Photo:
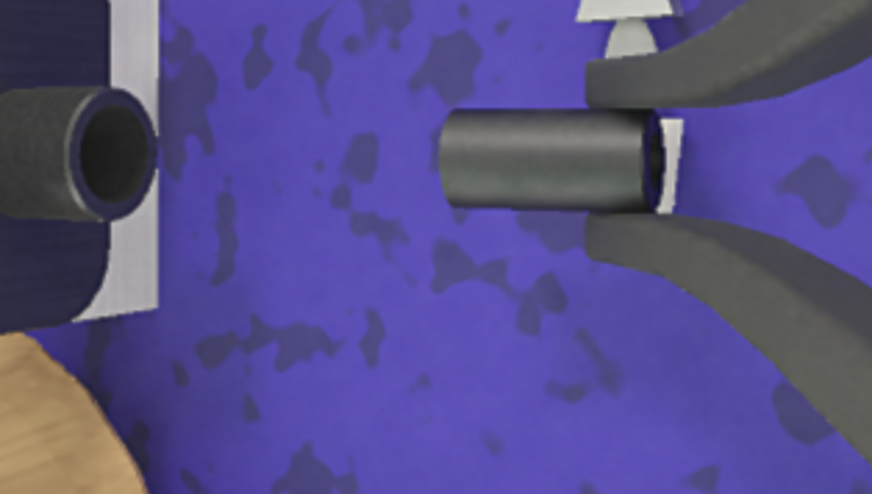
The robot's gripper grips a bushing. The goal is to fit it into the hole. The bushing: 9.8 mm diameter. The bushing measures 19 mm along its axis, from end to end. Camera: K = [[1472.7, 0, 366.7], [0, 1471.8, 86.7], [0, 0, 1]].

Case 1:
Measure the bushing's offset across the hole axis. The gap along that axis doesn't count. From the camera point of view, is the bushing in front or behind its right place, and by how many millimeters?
Behind, 6 mm
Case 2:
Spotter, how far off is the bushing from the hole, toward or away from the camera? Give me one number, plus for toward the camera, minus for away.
-6 mm
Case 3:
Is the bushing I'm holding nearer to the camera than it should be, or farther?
It's farther than it should be.
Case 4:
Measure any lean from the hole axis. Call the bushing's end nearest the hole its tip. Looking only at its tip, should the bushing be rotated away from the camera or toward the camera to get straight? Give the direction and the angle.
Away from the camera, 9.9°
